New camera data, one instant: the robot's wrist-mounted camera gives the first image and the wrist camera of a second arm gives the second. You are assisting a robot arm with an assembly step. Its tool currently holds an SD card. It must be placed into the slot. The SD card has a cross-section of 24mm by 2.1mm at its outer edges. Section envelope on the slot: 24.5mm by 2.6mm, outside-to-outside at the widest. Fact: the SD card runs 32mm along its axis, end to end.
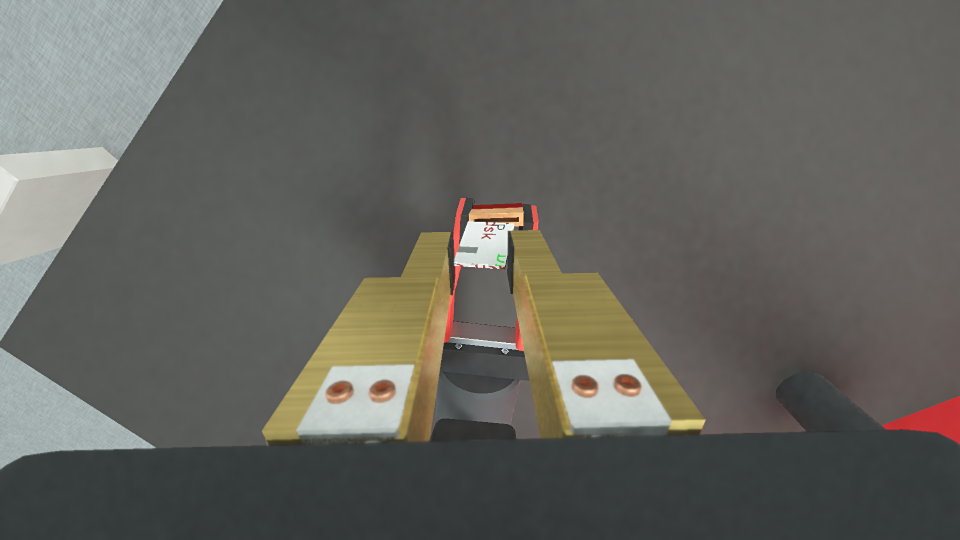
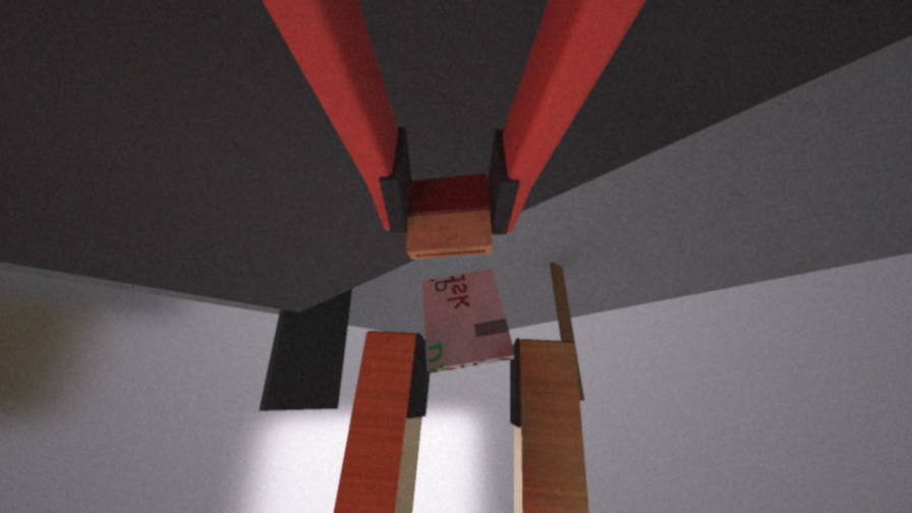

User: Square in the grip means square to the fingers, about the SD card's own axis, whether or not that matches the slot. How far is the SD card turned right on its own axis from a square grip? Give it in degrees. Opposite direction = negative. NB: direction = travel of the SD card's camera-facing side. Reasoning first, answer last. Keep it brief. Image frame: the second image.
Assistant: Across its leading end, its midline runs from (422, 282) to (492, 270)
Square in the fingers, that would run from (422, 280) to (492, 272)
So it's rolled about 4° left
So: -4
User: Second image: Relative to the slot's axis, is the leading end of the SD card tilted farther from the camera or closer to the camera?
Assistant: farther
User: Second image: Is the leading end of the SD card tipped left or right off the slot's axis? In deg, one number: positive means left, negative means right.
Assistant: 5
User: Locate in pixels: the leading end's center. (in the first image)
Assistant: (491, 223)
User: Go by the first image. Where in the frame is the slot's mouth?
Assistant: (496, 220)
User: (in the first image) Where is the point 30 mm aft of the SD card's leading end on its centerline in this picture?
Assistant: (479, 263)
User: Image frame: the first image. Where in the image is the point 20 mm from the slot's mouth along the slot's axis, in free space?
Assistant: (494, 229)
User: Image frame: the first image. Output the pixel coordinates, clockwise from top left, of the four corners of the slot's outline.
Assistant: (473, 218), (518, 217), (519, 221), (473, 223)
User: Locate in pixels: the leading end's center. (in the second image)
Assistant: (457, 276)
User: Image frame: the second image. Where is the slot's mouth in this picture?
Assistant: (450, 253)
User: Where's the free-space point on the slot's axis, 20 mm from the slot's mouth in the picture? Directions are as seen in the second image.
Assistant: (451, 310)
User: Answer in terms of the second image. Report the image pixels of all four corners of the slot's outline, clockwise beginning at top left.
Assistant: (415, 254), (485, 249), (485, 252), (416, 257)
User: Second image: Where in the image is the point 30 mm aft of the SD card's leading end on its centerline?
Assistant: (470, 358)
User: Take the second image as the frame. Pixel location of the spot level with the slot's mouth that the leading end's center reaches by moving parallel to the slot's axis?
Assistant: (456, 253)
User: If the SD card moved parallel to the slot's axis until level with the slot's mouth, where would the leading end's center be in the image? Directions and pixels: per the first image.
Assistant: (491, 220)
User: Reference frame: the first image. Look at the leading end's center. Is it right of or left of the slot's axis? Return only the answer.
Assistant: left
